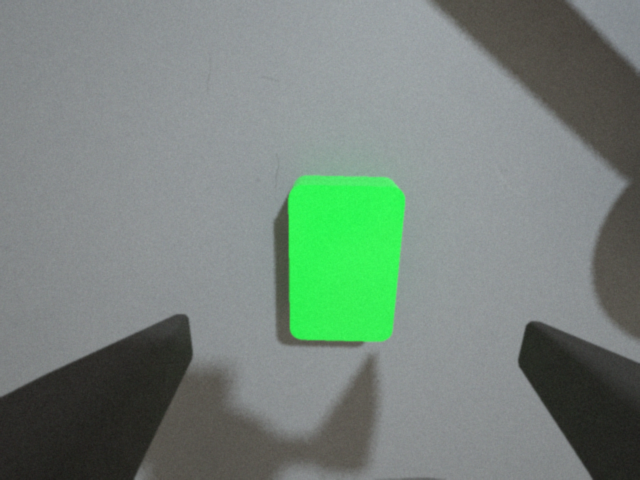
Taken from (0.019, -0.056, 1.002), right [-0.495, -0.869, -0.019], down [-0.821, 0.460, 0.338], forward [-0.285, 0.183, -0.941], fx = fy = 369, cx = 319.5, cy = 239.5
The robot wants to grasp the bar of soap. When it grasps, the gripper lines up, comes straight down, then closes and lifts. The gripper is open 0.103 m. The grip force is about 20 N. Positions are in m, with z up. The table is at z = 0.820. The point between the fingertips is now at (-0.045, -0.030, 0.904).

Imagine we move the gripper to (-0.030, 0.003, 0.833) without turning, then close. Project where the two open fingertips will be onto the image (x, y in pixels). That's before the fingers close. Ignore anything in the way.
(168, 257) and (375, 261)

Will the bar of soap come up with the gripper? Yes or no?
No
